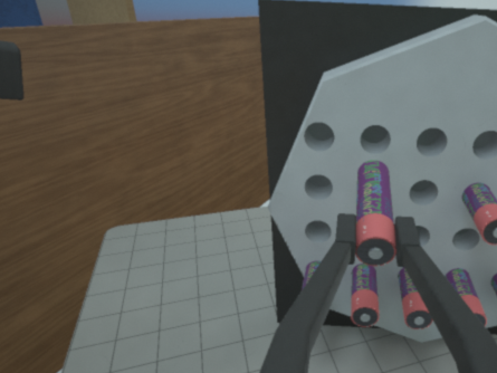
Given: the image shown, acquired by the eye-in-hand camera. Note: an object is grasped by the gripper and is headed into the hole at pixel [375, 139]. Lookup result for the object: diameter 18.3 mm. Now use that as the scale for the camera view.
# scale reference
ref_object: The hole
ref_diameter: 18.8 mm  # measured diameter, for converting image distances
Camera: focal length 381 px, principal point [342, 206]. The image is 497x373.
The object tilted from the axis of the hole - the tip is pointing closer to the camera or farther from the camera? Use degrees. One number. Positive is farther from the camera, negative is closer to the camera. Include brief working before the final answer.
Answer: Tip at [373, 173]
50 mm back along its center line: [374, 230]
If it were straight, that would be at [377, 217]
The difference has a component of 13.2 px farther from the camera
At about 1.83 px/mm, that's 13.2 / 1.83 = 7.2 mm
Its rear end leans asin(7.2 / 50) = 8° that way, so its tip points closer to the camera
Final answer: -8
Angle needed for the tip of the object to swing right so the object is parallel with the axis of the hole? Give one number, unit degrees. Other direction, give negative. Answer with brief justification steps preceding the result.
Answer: Tip at [373, 173]
50 mm back along its center line: [374, 230]
If it were straight, that would be at [377, 217]
The difference has a component of 3.8 px left
At about 2.15 px/mm, that's 3.8 / 2.15 = 1.8 mm
Its rear end leans asin(1.8 / 50) = 2° that way, so its tip points right
Final answer: -2
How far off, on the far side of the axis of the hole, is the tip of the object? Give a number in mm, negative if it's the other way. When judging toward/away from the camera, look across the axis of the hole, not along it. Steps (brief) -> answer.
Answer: Tip at [373, 173], hole at [375, 139]
Gap along the axis ≈ 23.3 mm
Pushed straight in, it lands at [371, 158]
Its miss has a component of 18.1 px farther from the camera
Scale that way ≈ 1.52 px/mm
Offset = 18.1 / 1.52 = 11.9 mm
Final answer: 11.9
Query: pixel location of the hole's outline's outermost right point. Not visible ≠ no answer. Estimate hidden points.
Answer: [390, 137]
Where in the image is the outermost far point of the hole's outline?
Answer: [376, 154]
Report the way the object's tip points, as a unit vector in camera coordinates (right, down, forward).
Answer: [0.05, -0.60, 0.79]
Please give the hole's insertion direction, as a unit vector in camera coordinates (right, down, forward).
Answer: [0.03, -0.48, 0.88]
